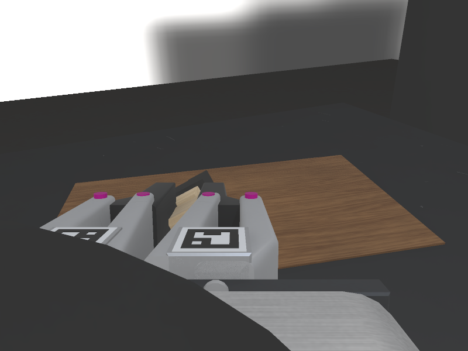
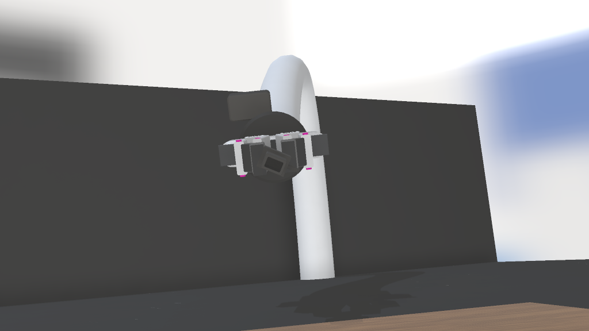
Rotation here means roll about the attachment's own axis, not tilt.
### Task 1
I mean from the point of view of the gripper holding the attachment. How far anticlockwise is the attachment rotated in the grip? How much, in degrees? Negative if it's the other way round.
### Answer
28
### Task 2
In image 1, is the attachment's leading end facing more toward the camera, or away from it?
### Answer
Away
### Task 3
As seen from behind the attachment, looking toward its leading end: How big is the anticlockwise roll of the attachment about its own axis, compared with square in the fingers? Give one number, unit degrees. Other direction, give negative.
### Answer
28
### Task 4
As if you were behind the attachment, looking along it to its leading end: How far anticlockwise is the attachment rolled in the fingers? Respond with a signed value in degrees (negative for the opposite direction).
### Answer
28
